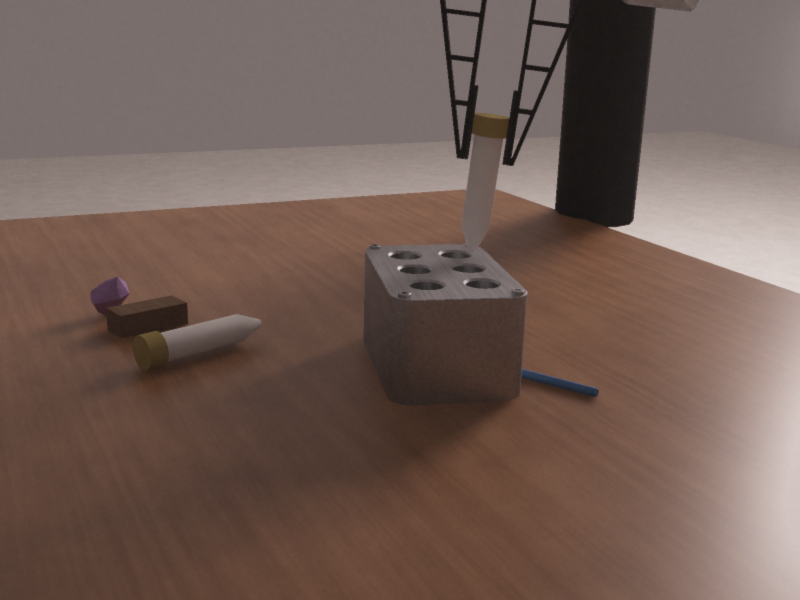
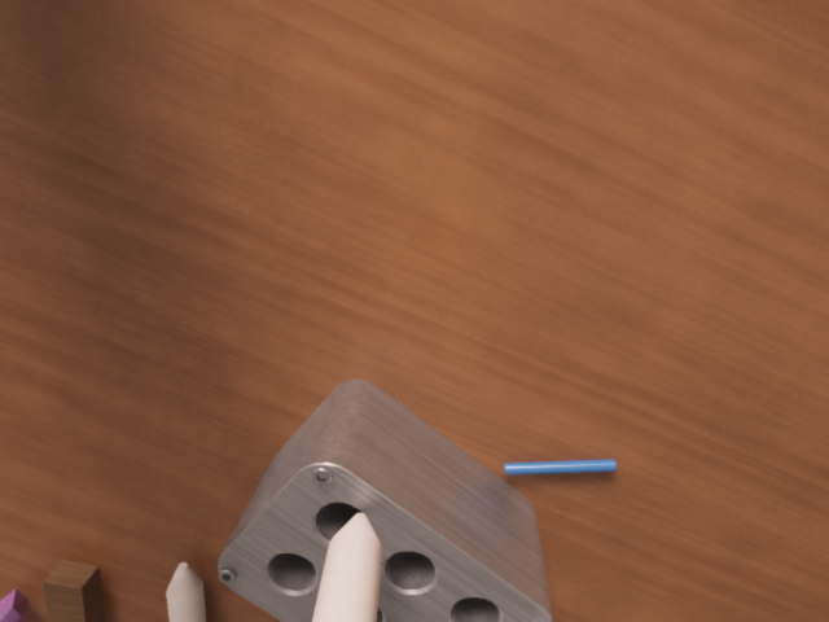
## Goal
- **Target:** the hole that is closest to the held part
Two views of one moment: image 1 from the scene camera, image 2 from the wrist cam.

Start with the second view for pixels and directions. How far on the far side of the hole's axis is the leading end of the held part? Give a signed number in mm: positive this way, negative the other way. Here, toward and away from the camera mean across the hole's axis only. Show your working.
The second view: tip at (360, 518), hole at (340, 526)
The first view: tip at (471, 251), hole at (455, 254)
Let g be the gap along the axis, d the offset away from the second view's camera, and s the offset to the right in the second view
s ≈ 4.8 mm
In the second view it looks -3.4 mm out along the axis: 0.7 g + 0.72 d - 0.01 s = -3.4
In the first view it looks 1.6 mm out along the axis: 0.97 g - 0.16 d - 0.2 s = 1.6
Solving: g = 1.6 mm, d = -6.2 mm
Answer: -6.2
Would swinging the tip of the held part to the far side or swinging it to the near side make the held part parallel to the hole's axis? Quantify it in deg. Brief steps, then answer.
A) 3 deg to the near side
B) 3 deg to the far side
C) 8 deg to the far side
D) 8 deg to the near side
If it were straight, the held part would be seen about 43° from end-on
It's seen about 40° from end-on
Its tail end leans 43 - 40 = 3° to the near side, so its tip points to the far side
Answer: A
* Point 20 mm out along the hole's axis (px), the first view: (457, 214)
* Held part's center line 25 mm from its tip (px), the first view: (479, 201)
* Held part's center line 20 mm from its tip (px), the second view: (351, 574)
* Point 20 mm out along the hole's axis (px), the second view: (323, 584)
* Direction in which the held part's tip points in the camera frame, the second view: [0.00, -0.32, 0.95]
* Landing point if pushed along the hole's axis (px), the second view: (361, 513)
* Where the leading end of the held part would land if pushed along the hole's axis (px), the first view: (471, 254)
